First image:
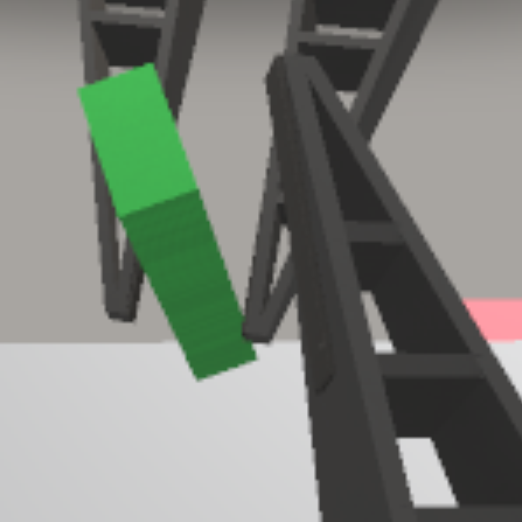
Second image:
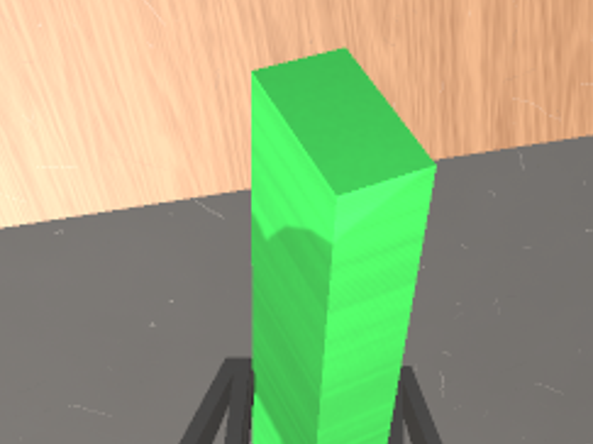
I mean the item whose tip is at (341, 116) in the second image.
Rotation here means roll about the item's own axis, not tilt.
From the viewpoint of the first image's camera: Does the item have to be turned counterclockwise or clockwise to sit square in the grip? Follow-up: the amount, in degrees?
clockwise, 29°

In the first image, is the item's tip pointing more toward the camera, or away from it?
toward

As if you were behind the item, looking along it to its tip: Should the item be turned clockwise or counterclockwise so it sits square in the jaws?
counterclockwise

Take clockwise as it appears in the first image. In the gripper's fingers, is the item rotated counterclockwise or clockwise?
counterclockwise
